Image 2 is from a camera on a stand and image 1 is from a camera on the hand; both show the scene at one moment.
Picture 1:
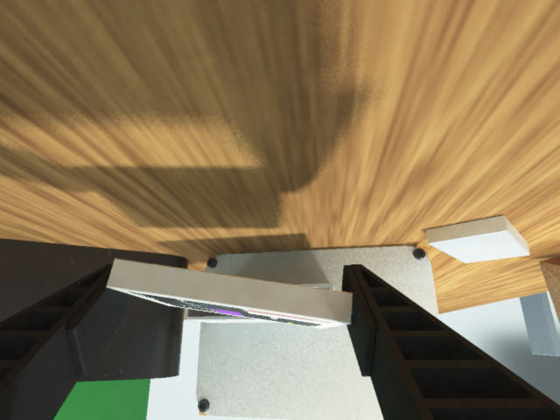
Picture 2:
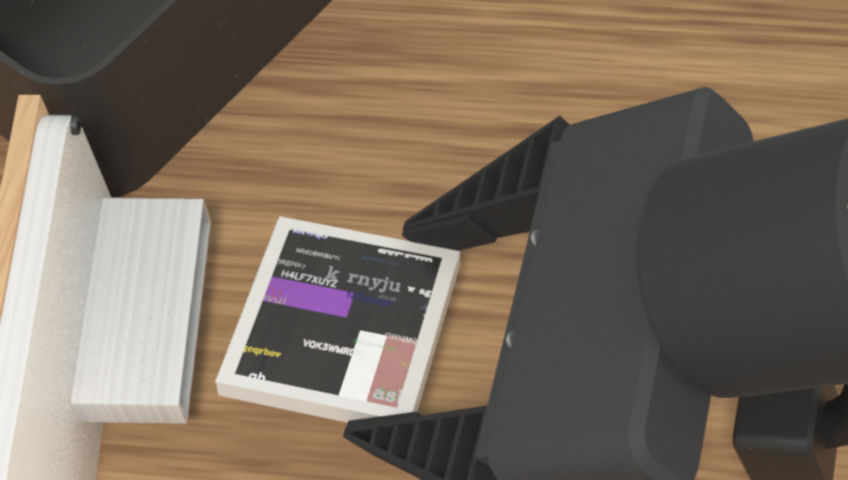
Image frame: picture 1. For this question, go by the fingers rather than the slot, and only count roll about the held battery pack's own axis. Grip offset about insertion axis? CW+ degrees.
+8°
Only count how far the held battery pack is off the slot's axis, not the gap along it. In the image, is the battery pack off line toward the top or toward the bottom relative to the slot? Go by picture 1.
Toward the bottom
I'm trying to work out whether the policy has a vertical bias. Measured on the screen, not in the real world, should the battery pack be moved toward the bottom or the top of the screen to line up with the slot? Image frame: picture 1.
Top
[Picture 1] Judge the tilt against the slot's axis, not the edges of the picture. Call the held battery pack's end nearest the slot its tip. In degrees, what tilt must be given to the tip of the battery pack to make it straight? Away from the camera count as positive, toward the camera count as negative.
-11°
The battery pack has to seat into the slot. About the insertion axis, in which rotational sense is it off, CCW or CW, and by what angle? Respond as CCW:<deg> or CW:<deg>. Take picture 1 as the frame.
CW:8
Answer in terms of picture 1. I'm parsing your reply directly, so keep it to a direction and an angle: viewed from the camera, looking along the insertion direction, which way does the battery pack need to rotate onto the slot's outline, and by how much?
counterclockwise 8°
